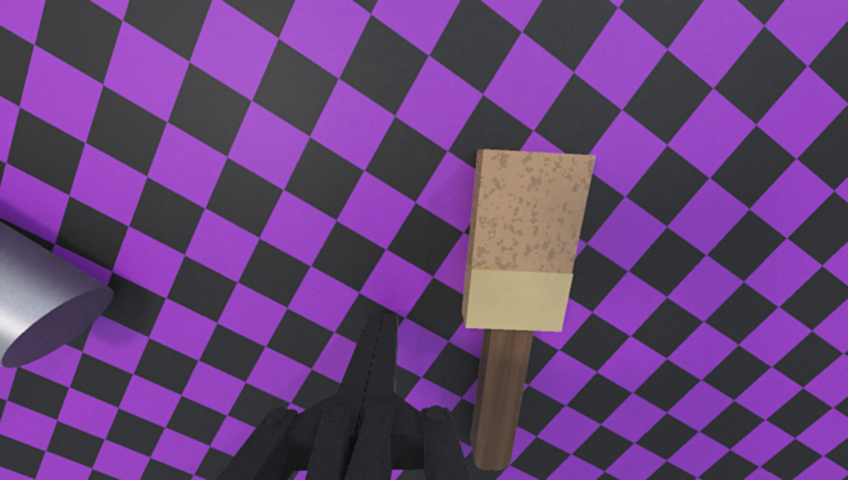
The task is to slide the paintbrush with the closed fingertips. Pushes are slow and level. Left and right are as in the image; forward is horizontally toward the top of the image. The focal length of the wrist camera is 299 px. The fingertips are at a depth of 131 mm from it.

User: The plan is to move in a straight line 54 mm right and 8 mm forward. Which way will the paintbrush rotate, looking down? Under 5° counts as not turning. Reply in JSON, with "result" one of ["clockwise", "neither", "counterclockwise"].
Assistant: {"result": "neither"}
